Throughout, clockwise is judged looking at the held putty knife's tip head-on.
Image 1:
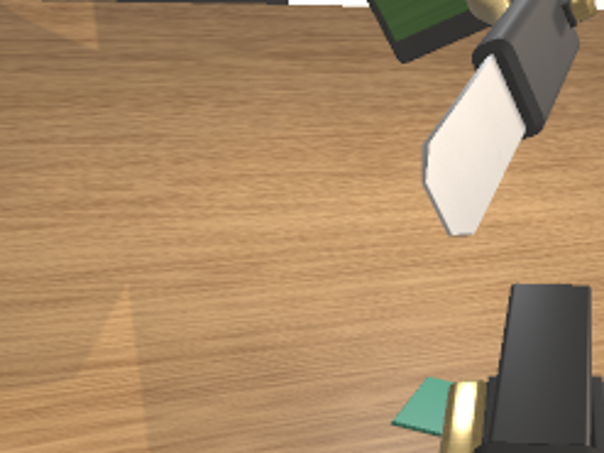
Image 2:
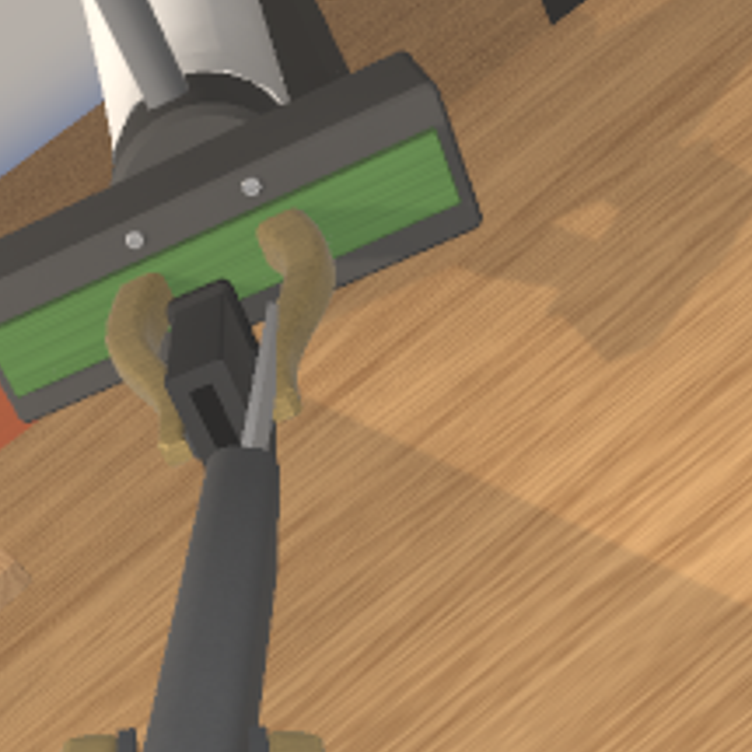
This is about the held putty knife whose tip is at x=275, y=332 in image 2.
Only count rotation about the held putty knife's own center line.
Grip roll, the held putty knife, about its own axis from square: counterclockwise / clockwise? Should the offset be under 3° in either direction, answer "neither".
neither
